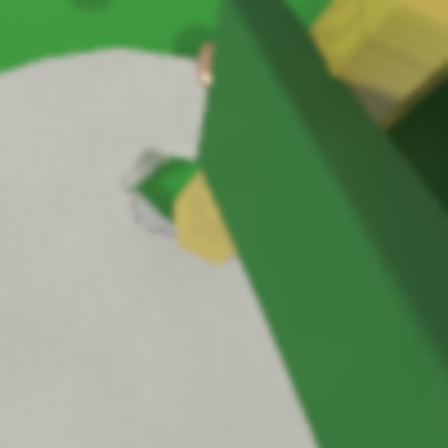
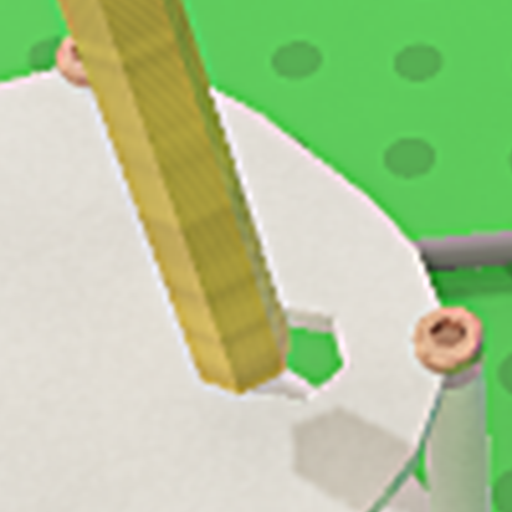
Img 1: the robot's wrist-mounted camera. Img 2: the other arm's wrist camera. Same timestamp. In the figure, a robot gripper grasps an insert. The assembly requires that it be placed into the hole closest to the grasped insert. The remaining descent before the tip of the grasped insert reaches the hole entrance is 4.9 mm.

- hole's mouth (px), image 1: (172, 189)
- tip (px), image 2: (245, 356)

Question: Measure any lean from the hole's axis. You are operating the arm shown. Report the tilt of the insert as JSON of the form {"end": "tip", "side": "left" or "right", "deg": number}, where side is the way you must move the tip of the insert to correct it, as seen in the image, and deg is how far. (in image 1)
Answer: {"end": "tip", "side": "left", "deg": 9}

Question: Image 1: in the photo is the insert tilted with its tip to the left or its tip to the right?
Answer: right
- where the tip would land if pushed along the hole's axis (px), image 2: (252, 394)

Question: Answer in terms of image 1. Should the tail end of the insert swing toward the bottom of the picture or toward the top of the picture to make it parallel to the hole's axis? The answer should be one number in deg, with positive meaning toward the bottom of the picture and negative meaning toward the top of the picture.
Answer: -3

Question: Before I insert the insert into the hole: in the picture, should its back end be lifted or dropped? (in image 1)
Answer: Lifted

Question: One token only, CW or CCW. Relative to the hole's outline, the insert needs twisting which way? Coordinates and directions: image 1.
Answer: CCW

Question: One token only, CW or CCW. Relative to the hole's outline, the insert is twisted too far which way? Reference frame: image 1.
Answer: CW
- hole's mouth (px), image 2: (291, 353)
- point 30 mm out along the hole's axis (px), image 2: (247, 90)
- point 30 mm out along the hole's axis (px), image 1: (292, 97)

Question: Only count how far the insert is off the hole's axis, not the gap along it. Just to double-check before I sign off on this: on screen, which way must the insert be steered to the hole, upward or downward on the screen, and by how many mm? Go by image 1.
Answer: Upward, 3.9 mm
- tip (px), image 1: (214, 223)
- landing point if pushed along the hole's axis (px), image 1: (196, 235)
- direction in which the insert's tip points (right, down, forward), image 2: [0.09, 0.74, 0.66]
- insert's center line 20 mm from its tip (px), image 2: (176, 159)
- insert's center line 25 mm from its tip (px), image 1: (264, 171)

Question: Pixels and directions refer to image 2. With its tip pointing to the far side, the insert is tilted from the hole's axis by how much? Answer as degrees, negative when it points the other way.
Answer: -8

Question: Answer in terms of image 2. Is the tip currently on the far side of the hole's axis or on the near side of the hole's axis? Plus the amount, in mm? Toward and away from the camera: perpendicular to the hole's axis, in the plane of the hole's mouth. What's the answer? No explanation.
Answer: near side, 2.8 mm

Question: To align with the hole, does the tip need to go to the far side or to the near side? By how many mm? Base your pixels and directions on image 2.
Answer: far side, 2.8 mm

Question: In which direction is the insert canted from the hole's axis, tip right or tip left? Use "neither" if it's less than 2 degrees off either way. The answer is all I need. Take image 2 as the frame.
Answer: right

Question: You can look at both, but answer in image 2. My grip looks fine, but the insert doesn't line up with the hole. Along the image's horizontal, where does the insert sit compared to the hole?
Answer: To the left of it.

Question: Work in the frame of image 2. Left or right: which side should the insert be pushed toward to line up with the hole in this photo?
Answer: right
